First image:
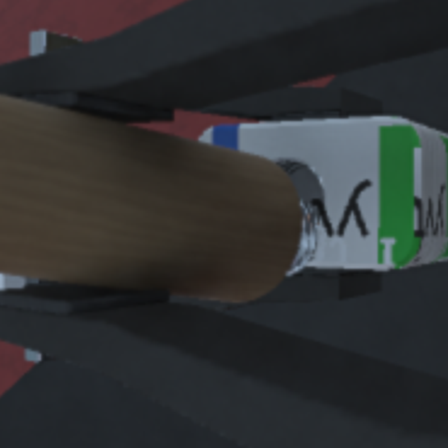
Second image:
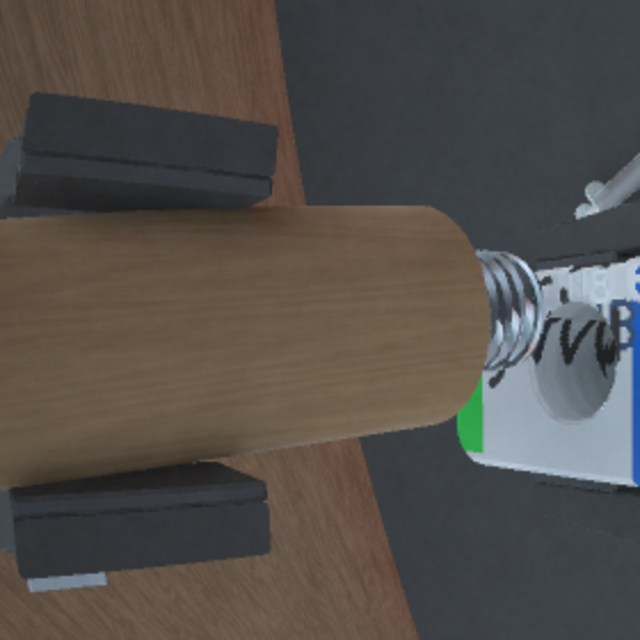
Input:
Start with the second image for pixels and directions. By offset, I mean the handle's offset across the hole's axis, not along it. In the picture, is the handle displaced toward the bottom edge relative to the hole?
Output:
No
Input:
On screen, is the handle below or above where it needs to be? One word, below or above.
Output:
above
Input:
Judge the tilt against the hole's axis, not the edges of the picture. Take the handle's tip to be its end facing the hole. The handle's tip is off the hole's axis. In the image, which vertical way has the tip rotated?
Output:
Up
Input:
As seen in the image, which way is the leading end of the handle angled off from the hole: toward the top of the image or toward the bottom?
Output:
top
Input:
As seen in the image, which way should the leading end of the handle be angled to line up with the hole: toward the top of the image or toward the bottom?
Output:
bottom
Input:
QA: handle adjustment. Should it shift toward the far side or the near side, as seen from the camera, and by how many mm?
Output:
Near side, 4.4 mm
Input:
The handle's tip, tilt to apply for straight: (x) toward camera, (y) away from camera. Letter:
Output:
x
